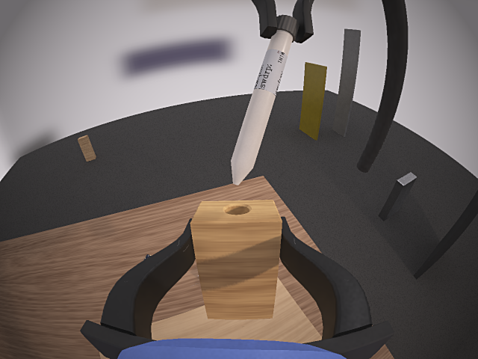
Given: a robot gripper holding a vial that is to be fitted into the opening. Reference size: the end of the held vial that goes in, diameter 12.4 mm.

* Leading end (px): (235, 184)
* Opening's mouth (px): (237, 208)
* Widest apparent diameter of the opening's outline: 25 px
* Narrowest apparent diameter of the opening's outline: 10 px
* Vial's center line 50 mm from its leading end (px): (263, 96)
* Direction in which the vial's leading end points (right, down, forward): [-0.30, 0.95, 0.12]
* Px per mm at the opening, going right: 1.8
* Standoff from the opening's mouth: 13.5 mm
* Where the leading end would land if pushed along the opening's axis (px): (236, 207)

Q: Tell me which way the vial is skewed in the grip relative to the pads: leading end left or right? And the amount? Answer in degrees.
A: Left, 20 deg

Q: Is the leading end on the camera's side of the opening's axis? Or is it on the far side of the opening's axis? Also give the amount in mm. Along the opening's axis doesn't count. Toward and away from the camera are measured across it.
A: Far side, 1.8 mm

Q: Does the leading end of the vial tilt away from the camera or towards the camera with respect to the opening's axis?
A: Towards

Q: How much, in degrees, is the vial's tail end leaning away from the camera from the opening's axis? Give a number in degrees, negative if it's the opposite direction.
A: +7
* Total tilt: 21 deg
